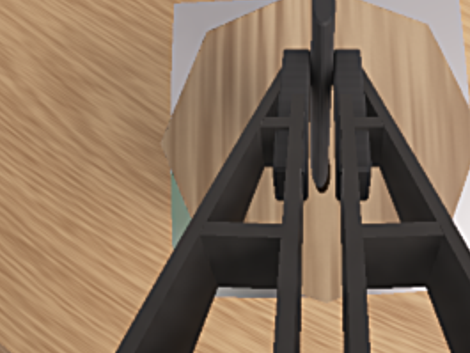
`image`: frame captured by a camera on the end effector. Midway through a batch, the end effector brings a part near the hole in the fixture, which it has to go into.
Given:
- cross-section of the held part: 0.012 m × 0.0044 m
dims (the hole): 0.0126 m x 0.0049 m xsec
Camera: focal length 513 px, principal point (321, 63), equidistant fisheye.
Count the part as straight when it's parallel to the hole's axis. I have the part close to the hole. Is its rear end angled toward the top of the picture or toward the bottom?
Top
